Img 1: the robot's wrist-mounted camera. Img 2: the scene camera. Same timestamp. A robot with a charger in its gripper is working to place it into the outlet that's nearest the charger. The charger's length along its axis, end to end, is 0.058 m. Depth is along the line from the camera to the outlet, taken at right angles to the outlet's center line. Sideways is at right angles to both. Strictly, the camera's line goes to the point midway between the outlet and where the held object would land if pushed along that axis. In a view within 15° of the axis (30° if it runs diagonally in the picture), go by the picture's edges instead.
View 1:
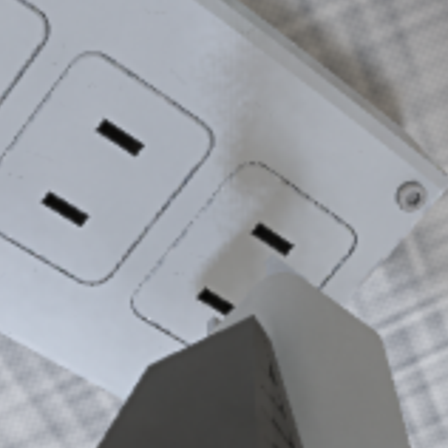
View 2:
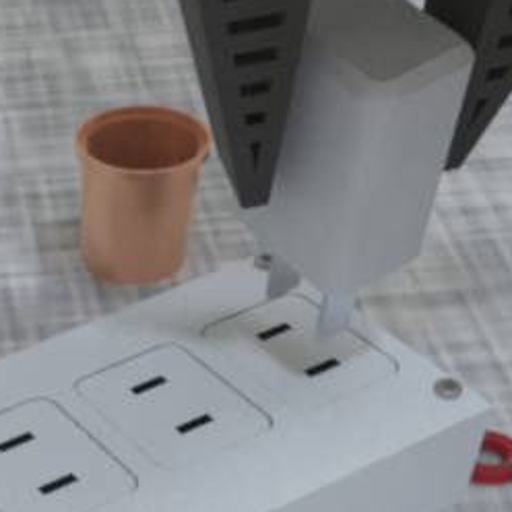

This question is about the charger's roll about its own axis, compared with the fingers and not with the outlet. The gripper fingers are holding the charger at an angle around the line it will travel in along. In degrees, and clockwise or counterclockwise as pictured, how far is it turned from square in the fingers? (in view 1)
22 degrees, counterclockwise
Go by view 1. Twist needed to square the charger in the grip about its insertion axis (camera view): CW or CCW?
CW
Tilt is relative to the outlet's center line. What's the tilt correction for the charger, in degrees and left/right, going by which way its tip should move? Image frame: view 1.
10° left
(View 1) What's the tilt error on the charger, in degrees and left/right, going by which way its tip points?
10° right
